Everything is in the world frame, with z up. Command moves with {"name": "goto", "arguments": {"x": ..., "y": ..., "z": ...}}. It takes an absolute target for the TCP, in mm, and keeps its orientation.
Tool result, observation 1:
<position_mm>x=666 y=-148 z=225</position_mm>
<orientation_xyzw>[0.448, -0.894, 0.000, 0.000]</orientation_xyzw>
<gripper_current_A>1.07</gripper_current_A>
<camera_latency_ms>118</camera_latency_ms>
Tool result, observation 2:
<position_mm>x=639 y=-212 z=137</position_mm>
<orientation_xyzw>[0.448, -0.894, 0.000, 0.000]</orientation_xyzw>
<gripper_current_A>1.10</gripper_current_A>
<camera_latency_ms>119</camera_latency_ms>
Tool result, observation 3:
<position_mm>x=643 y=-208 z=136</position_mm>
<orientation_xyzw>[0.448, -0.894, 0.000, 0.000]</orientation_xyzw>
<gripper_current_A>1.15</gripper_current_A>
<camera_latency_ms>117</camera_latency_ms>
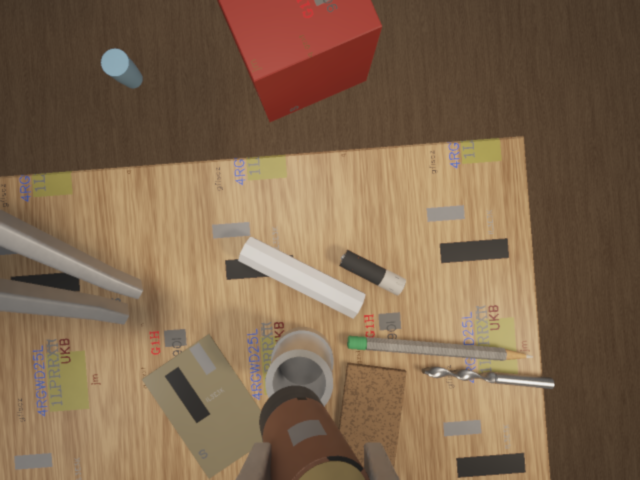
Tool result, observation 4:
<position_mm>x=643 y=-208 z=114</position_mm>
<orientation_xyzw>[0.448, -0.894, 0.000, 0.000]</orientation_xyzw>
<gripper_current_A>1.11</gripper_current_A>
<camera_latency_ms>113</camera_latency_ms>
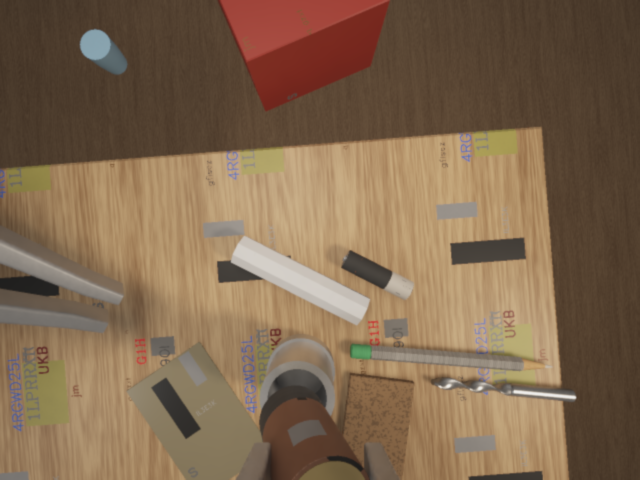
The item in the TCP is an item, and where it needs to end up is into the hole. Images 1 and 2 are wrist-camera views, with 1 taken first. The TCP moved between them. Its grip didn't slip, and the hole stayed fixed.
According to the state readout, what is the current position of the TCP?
x=643 y=-208 z=114
